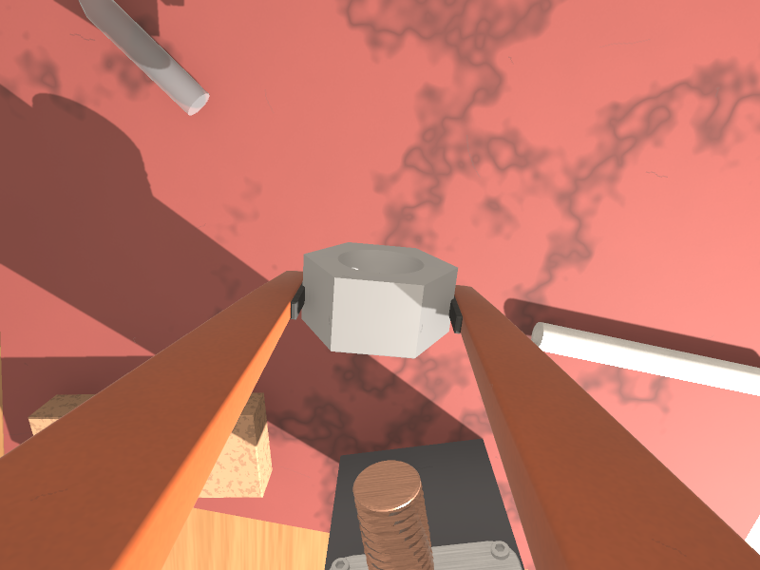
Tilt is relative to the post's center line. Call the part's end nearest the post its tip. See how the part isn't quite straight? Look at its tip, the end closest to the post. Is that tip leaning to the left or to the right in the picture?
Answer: Left
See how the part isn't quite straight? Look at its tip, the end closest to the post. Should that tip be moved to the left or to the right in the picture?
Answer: Right
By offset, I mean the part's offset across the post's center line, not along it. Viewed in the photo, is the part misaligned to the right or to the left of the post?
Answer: Right
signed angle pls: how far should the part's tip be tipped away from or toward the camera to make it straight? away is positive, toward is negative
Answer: -2°
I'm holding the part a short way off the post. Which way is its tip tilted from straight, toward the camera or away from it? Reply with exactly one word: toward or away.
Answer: away
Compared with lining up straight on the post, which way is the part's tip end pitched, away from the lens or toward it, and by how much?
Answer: Away from the lens, 2°
